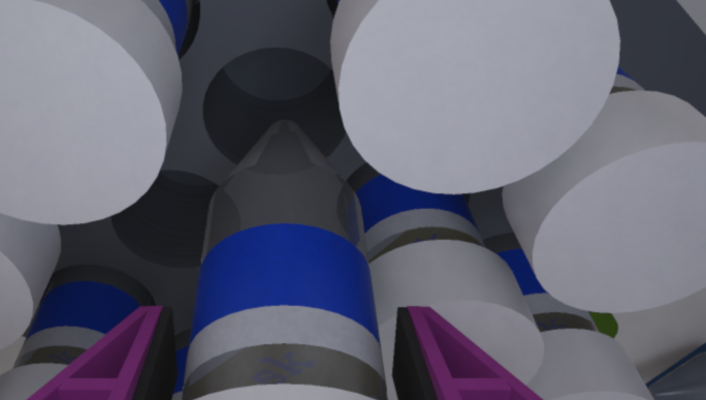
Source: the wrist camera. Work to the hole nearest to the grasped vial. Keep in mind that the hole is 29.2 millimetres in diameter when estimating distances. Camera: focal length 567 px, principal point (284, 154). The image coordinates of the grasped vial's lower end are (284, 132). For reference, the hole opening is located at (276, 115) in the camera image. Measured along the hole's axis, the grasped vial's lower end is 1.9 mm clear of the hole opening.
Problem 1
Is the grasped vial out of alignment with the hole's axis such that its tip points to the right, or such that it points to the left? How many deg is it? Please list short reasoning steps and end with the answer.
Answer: Tip at (284, 132)
50 mm back along its center line: (284, 369)
If it were straight, that would be at (286, 345)
The difference has a component of 1.7 px to the left
At about 7.77 px/mm, that's 1.7 / 7.77 = 0.2 mm
Its rear end leans asin(0.2 / 50) = 0° that way
So: 0°

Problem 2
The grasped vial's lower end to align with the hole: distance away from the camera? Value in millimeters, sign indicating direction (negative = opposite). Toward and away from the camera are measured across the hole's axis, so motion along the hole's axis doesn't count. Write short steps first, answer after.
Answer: Tip at (284, 132), hole at (276, 115)
Gap along the axis ≈ 1.9 mm
Pushed straight in, it lands at (284, 127)
Its miss has a component of 11.8 px further from the camera
Scale that way ≈ 4.29 px/mm
Offset = 11.8 / 4.29 = 2.8 mm
So: -2.8

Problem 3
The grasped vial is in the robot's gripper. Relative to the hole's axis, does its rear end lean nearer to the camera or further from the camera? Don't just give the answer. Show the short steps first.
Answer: Tip at (284, 132)
50 mm back along its center line: (284, 369)
If it were straight, that would be at (286, 345)
The difference has a component of 25.7 px further from the camera
At about 4.84 px/mm, that's 25.7 / 4.84 = 5.3 mm
Its rear end leans asin(5.3 / 50) = 6° that way, so its tip points nearer to the camera
So: Further
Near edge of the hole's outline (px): (276, 47)
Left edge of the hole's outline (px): (202, 115)
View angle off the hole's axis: 31°
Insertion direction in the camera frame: [-0.01, -0.57, 0.82]
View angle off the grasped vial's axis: 38°
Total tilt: 6°
